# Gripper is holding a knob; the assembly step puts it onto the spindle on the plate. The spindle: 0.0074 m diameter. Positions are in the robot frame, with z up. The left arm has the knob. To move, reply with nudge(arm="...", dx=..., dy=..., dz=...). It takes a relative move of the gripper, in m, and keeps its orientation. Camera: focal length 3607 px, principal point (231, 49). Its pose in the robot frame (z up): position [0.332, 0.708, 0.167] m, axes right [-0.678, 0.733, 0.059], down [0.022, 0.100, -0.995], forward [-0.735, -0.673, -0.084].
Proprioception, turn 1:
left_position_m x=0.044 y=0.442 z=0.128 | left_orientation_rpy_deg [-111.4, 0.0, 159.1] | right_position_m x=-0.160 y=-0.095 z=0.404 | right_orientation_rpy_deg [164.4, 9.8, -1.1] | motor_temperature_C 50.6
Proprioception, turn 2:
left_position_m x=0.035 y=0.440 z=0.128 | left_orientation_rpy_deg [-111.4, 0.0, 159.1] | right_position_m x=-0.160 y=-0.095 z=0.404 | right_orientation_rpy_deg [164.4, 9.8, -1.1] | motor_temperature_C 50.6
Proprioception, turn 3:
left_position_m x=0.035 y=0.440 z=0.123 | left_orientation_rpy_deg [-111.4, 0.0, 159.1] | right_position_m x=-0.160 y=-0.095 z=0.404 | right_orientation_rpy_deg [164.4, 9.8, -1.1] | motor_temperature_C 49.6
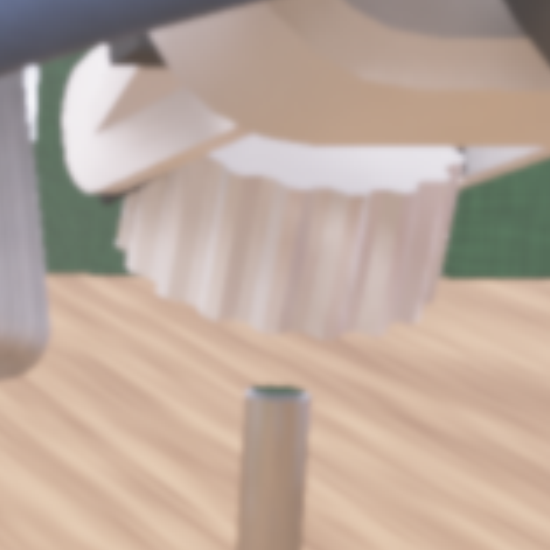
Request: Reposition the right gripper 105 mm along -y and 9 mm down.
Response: nudge(arm="right", dx=0.000, dy=-0.105, dz=-0.009)
